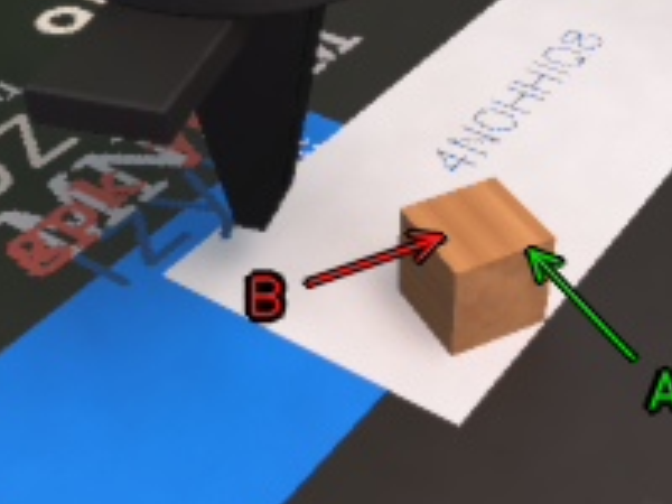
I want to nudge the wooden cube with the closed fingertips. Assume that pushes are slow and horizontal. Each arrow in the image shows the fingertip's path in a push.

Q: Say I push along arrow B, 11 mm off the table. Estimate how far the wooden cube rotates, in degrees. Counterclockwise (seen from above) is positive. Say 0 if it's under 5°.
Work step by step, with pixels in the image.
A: The push goes from (308, 283) to (440, 237).
In the image, it goes mostly right.
The center of mass is at (473, 265).
The push's line passes above the center of mass.
Pushing right, above the center of mass, turns it clockwise.
Answer: -44
